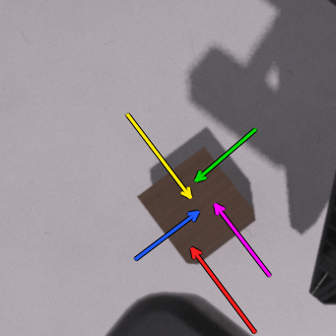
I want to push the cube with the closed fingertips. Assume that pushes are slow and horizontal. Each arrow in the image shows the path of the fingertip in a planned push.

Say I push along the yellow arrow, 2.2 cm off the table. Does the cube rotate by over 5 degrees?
No

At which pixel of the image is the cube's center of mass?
(200, 209)

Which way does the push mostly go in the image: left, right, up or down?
down

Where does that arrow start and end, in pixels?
From (127, 115) to (190, 196)
